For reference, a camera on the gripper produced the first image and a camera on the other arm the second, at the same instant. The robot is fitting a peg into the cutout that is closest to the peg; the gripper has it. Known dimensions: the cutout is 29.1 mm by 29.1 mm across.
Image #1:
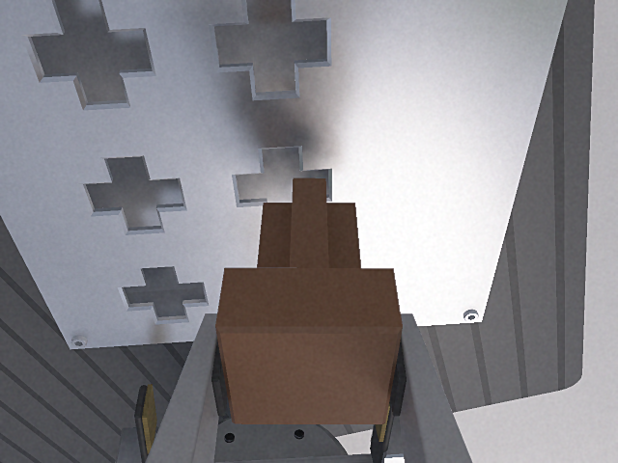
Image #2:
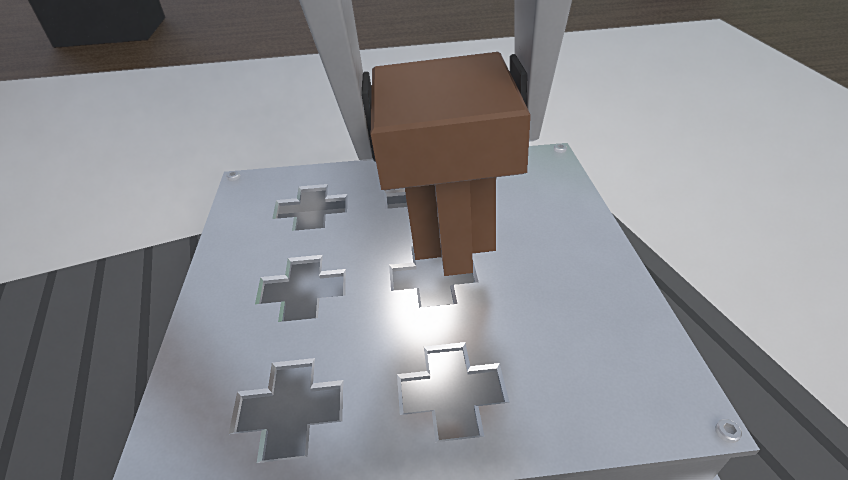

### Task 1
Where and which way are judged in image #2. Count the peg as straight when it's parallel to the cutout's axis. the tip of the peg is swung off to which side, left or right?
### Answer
right

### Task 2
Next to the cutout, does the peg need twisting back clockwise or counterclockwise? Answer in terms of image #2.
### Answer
counterclockwise

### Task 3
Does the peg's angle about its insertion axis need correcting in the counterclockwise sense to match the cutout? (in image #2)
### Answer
Yes.

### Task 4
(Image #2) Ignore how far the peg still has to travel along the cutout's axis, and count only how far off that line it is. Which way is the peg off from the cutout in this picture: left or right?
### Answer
right

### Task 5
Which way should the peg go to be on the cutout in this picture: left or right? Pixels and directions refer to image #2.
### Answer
left
